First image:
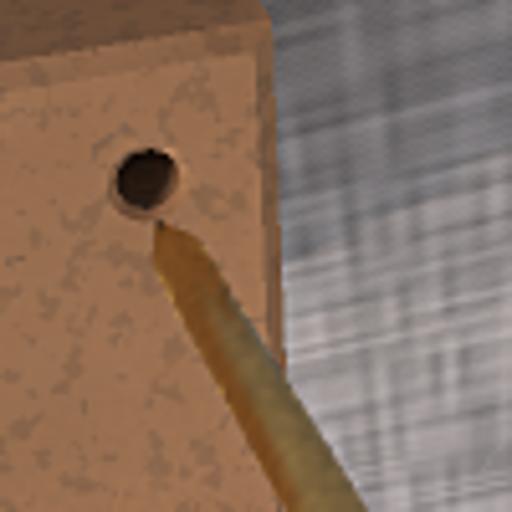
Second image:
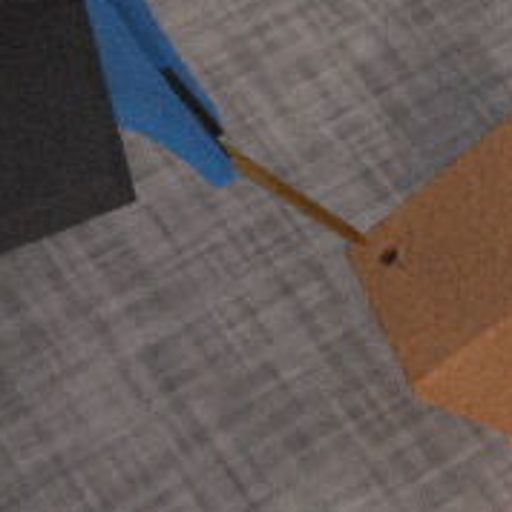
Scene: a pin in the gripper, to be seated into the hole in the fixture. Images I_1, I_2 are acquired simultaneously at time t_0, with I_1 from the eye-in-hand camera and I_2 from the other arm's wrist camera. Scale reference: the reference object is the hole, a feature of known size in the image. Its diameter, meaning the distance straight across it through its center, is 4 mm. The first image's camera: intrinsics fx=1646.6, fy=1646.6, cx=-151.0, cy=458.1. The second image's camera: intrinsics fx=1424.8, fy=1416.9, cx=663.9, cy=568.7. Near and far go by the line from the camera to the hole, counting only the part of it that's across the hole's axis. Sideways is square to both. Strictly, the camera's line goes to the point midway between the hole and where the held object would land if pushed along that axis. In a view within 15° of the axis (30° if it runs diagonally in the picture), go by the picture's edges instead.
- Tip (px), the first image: [159, 224]
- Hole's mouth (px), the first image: [149, 183]
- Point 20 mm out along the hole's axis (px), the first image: [203, 326]
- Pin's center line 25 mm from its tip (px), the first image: [285, 440]
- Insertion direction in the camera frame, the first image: [0.01, -0.52, 0.85]
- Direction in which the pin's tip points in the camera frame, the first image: [-0.08, -0.52, 0.85]
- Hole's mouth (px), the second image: [386, 254]
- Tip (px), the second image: [367, 245]
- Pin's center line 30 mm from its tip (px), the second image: [261, 176]
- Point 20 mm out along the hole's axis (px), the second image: [322, 220]
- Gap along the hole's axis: 7 mm
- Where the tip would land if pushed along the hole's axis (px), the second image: [387, 255]
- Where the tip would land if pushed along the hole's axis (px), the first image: [143, 183]
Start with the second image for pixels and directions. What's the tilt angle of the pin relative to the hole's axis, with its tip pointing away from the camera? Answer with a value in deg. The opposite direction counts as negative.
-4
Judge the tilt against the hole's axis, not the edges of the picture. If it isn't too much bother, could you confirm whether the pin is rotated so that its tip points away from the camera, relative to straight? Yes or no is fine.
No
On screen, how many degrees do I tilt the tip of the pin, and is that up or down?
3°, up
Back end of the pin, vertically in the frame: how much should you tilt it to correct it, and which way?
3°, down
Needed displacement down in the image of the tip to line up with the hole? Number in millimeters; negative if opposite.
0
